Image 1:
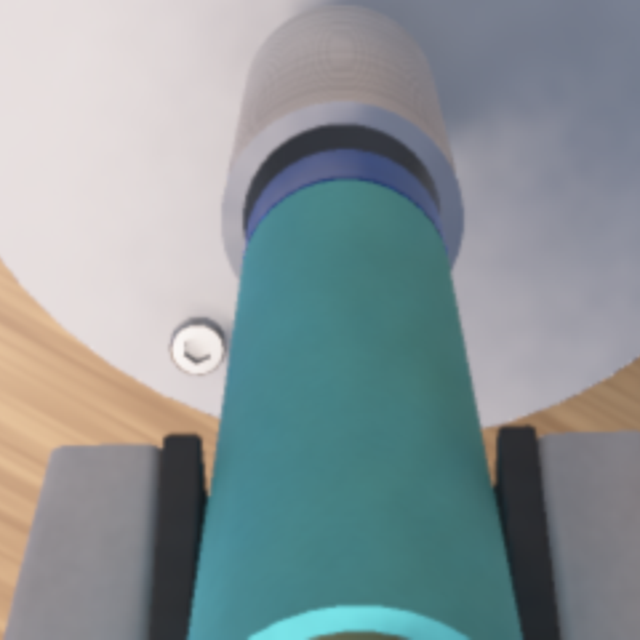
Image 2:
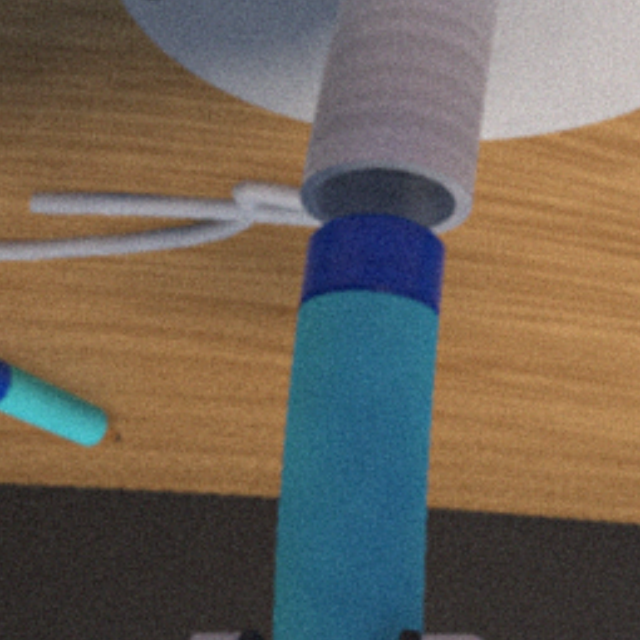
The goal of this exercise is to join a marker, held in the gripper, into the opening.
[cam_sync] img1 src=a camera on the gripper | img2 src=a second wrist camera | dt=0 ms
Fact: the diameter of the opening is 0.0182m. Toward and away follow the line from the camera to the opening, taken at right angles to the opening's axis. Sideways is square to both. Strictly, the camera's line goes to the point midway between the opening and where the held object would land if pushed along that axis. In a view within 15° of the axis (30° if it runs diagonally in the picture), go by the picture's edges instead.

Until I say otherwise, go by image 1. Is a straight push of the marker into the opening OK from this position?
Yes. It's lined up and straight, so guide it straight in.

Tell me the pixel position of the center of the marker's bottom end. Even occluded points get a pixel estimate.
(344, 242)

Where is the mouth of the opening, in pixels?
(342, 220)

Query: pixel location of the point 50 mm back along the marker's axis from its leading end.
(350, 491)

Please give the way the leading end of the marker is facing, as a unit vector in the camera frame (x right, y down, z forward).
[-0.01, -0.15, 0.99]

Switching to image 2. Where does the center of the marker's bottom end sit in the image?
(377, 241)

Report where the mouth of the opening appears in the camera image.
(385, 202)

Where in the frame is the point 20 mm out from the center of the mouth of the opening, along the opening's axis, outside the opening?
(367, 349)

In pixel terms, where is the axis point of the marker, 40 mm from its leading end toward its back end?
(350, 560)

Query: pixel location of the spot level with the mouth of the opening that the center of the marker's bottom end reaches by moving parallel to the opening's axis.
(383, 201)

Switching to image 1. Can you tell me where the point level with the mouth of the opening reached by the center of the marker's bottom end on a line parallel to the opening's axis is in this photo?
(344, 223)

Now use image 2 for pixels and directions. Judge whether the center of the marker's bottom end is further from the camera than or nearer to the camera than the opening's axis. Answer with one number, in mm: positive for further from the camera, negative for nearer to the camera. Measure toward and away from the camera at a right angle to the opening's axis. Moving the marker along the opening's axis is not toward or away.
0
